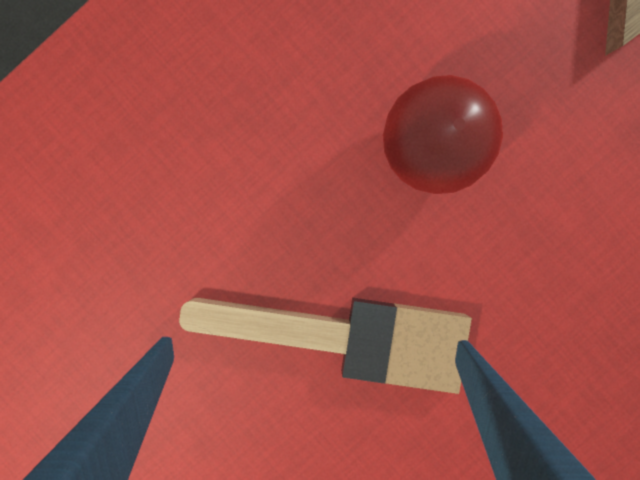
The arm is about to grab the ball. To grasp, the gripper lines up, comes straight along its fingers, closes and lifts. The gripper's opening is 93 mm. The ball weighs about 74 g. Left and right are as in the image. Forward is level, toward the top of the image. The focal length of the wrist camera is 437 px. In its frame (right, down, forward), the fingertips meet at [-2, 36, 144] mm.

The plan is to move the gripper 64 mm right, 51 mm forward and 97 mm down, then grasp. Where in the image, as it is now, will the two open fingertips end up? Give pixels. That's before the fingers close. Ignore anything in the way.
[348, 202] and [518, 204]

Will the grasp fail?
Yes.
